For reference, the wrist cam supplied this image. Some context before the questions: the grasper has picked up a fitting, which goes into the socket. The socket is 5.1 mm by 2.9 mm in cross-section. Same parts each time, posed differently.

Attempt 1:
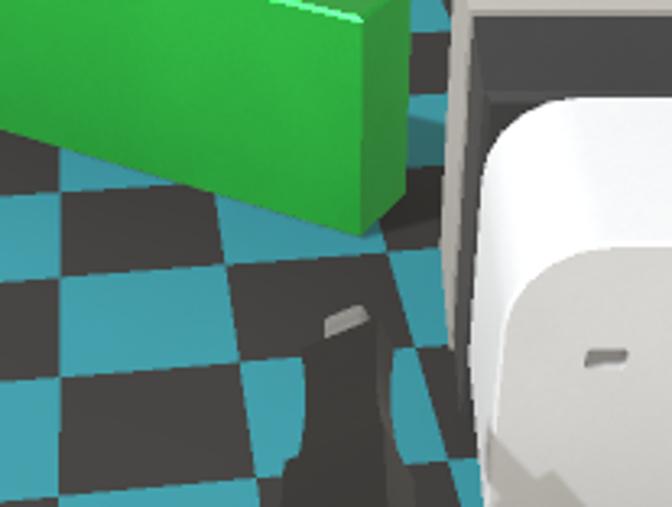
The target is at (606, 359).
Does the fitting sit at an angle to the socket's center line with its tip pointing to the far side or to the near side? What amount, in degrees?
7° to the far side
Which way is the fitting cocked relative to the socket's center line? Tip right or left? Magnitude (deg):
1° left
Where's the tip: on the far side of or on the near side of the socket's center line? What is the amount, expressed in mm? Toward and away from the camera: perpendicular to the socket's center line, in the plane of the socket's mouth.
12.3 mm to the near side
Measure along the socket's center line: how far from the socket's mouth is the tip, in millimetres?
2.9 mm

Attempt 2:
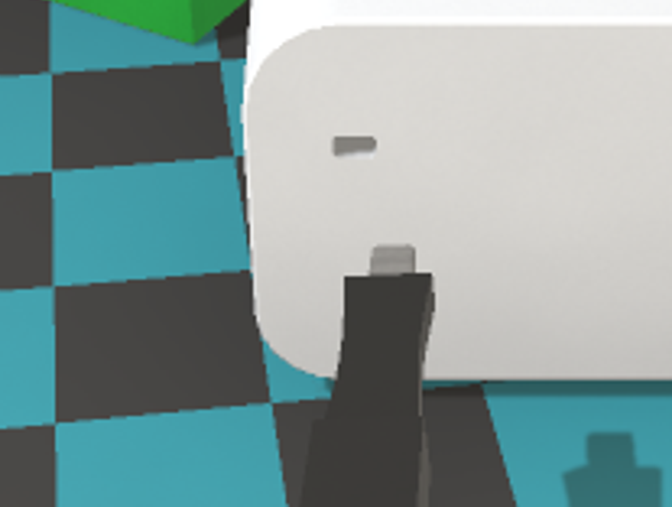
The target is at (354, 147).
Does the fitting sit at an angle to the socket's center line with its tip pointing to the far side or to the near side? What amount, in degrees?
3° to the far side
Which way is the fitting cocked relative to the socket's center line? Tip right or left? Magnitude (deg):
5° right
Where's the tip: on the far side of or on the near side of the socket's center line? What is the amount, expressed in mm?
2.3 mm to the far side
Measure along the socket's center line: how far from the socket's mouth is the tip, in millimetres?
17.4 mm

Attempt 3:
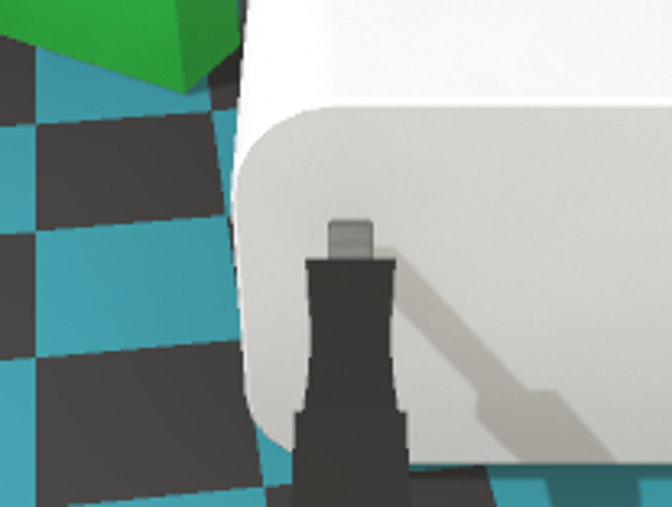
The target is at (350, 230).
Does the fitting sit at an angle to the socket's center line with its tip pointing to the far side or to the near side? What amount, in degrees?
0°
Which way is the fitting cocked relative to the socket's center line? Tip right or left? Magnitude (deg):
0°
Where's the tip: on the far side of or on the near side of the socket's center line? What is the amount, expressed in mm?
0.0 mm
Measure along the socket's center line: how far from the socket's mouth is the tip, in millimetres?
1.1 mm

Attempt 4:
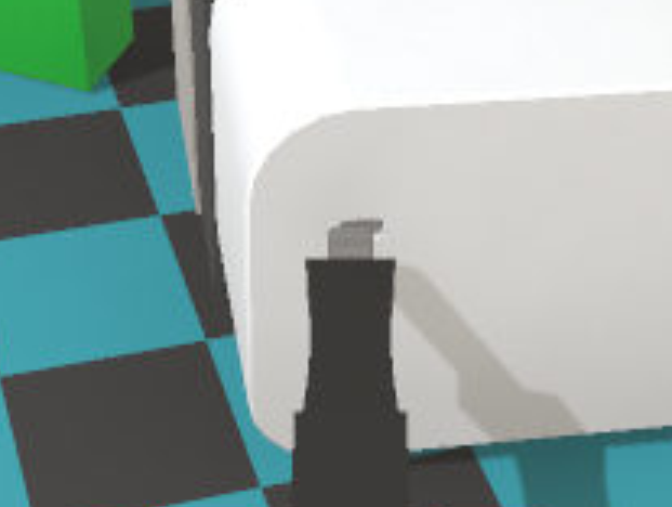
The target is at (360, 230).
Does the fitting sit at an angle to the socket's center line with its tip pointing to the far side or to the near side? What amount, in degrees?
4° to the far side
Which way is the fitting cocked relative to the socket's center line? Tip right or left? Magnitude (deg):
9° right
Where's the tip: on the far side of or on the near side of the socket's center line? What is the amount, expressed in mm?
1.5 mm to the near side
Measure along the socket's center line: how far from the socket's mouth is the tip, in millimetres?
2.3 mm

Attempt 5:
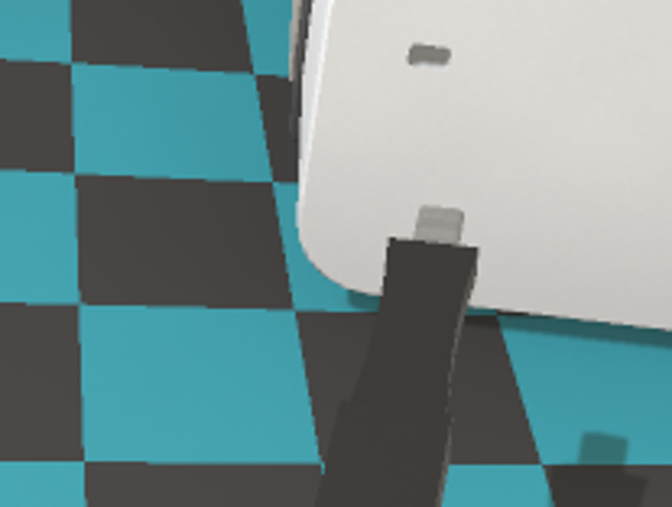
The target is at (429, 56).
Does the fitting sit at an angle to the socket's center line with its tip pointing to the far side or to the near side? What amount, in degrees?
3° to the near side
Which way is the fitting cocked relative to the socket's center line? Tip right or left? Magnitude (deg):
10° right
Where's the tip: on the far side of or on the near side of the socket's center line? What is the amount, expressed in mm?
1.3 mm to the far side
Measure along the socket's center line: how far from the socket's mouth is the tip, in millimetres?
29.8 mm

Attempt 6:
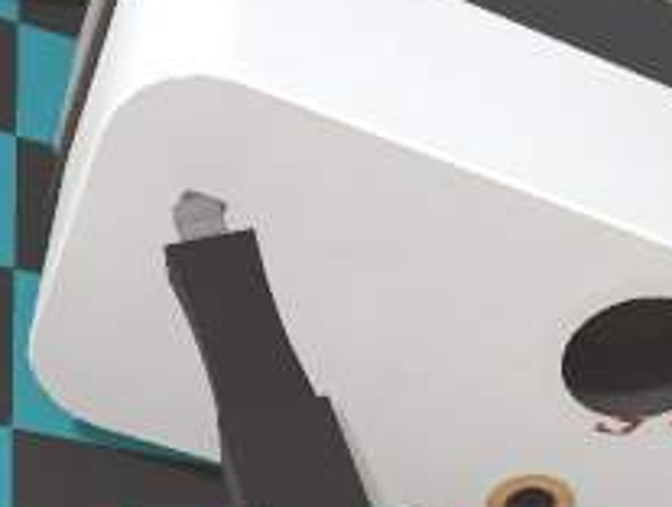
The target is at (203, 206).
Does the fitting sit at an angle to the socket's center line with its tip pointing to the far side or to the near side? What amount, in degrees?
3° to the near side
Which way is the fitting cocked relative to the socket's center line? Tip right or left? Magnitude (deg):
18° left
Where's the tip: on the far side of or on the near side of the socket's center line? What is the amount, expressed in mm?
1.3 mm to the near side
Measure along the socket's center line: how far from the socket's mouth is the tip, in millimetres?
2.5 mm

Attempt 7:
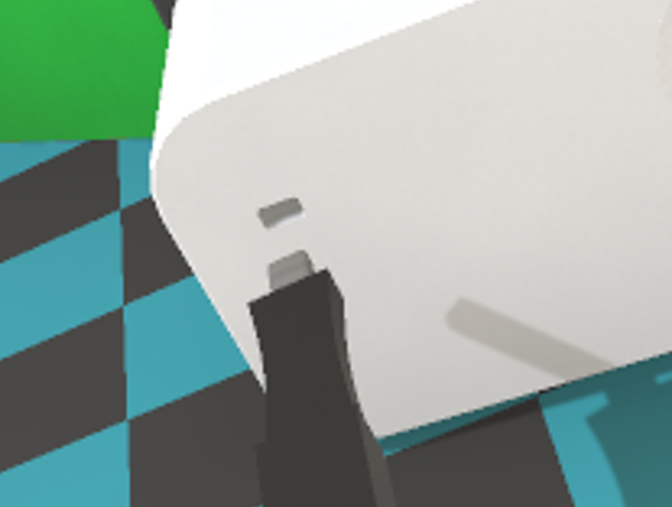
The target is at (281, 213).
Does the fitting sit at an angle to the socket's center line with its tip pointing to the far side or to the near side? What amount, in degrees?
4° to the far side
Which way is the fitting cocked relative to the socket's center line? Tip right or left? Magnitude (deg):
7° left
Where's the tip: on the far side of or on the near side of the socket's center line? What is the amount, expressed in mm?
3.0 mm to the far side
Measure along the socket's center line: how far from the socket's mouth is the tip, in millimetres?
5.4 mm

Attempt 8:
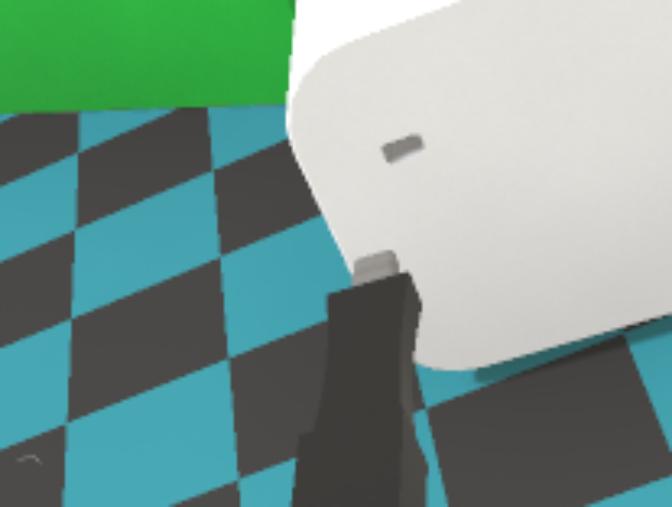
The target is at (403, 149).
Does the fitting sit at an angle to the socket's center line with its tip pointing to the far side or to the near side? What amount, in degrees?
3° to the far side
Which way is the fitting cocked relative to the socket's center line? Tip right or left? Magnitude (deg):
2° right
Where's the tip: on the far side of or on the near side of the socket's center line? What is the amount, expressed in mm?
0.5 mm to the near side
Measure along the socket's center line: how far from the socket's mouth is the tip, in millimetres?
23.8 mm
